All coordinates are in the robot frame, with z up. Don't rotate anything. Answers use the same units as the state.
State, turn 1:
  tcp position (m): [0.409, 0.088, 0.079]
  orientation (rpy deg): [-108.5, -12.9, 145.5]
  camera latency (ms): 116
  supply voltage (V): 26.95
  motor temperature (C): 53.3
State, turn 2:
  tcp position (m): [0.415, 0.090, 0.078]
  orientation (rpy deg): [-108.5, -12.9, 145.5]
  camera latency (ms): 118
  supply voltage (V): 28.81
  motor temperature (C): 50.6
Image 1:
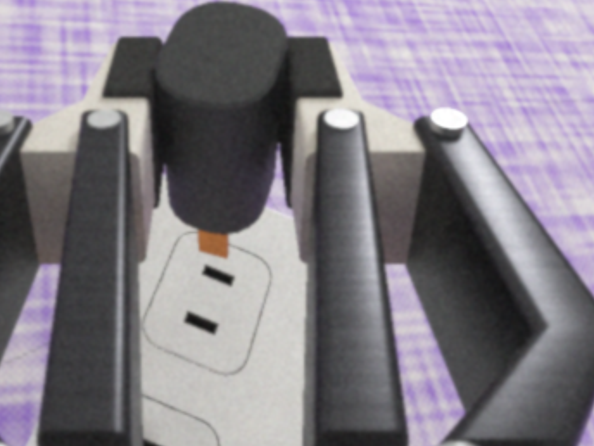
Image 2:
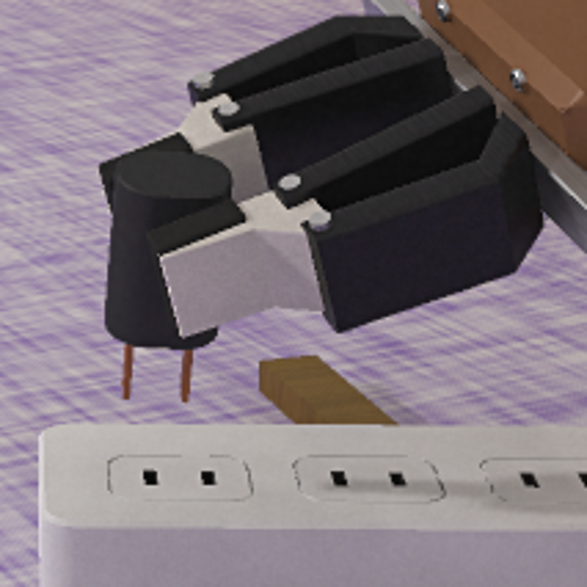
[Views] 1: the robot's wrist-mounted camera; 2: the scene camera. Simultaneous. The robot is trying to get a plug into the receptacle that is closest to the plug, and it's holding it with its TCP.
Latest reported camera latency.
118 ms
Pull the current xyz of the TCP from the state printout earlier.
[0.415, 0.090, 0.078]
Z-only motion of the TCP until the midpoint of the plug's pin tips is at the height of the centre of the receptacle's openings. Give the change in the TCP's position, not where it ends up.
[0.000, 0.000, -0.021]
